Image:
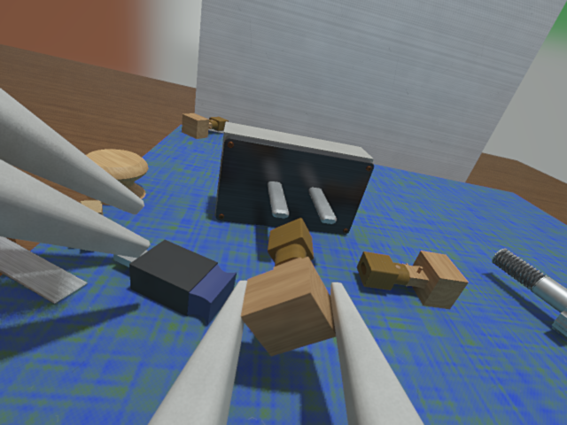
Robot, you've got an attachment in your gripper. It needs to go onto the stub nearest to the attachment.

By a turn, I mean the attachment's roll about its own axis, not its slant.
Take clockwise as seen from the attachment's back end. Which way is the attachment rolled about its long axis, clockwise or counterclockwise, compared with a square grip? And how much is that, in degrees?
27° counterclockwise
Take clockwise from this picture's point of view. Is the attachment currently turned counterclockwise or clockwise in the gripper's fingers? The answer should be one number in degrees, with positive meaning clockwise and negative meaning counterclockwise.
-27
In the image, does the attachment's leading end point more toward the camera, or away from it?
away
